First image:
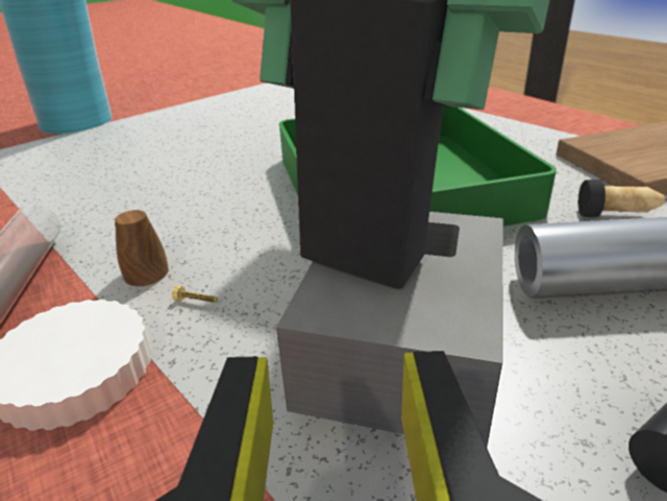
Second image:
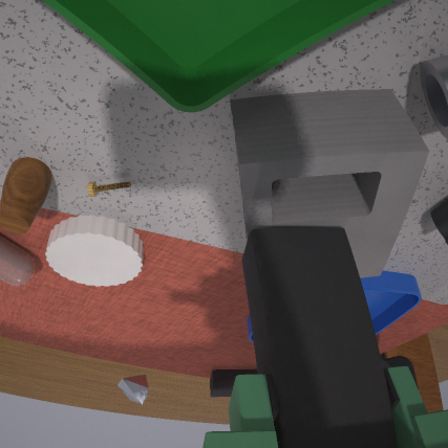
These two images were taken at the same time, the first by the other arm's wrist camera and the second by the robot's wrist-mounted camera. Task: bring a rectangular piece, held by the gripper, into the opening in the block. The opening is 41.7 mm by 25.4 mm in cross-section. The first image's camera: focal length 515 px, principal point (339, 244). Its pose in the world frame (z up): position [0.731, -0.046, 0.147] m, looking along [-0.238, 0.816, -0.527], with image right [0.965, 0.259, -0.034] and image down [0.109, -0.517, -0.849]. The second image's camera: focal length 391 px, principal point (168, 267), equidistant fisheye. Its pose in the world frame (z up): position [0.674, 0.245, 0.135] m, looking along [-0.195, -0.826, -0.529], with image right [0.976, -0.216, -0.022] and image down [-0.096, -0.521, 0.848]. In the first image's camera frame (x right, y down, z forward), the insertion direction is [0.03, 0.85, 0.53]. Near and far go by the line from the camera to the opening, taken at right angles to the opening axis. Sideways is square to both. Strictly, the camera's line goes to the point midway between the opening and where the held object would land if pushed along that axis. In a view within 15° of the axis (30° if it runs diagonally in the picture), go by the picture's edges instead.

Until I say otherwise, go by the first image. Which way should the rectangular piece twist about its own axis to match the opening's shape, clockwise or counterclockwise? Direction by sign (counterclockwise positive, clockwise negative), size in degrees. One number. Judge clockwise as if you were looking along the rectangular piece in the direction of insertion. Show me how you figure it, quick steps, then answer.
Across its tip, its midline runs from (314, 240) to (414, 270)
Matched to the opening, that would run from (309, 246) to (417, 263)
So it's rolled about 13° clockwise
=> 13
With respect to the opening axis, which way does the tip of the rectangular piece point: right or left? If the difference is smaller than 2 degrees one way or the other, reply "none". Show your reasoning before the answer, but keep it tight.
Tip at (362, 254)
50 mm back along its center line: (368, 126)
If it were straight, that would be at (360, 123)
The difference has a component of 7.6 px right
At about 3.16 px/mm, that's 7.6 / 3.16 = 2.4 mm
Its back end leans asin(2.4 / 50) = 3° that way, so its tip points left
=> Left
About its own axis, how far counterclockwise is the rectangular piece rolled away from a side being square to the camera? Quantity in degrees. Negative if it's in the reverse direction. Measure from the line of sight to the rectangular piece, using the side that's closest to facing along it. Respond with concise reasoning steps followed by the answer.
Across its tip, its midline runs from (314, 240) to (414, 270)
Square to the camera, that would run from (307, 252) to (417, 257)
So it's rolled about 24° clockwise
=> -24
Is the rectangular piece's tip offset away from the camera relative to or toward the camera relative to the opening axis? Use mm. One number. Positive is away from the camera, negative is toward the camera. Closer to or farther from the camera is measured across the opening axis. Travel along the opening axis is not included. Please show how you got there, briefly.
The first image: tip at (362, 254), opening at (405, 235)
The second image: tip at (292, 245), opening at (325, 198)
Let g be the gap along the axis, d the offset away from the first image's camera, and s the offset to the right in the first image
s ≈ -16.5 mm
In the first image it looks -7.9 mm out along the axis: 0.86 g + 0.51 d + 0.02 s = -7.9
In the second image it looks 14.9 mm out along the axis: 0.77 g - 0.63 d + 0.07 s = 14.9
Solving: g = 3.7 mm, d = -21.0 mm
=> -21.0
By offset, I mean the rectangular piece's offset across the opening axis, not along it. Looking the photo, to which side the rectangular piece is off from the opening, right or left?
Left
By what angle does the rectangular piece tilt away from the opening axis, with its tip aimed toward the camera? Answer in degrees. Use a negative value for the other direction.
-3
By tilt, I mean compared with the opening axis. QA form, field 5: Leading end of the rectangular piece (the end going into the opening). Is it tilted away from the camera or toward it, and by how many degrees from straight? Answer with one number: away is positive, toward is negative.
3°
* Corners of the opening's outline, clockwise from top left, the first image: (362, 215), (460, 225), (455, 258), (348, 245)
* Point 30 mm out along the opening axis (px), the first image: (408, 166)
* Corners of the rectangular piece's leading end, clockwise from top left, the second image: (250, 228), (346, 227), (326, 259), (240, 262)
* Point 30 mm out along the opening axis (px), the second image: (343, 266)
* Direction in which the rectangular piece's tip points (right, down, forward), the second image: [-0.04, -0.86, 0.51]
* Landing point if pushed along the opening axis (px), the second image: (291, 238)
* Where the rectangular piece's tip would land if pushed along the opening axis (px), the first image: (362, 263)
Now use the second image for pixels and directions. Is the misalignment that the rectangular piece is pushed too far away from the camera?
Yes
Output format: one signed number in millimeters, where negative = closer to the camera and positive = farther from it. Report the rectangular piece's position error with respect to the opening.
20.3
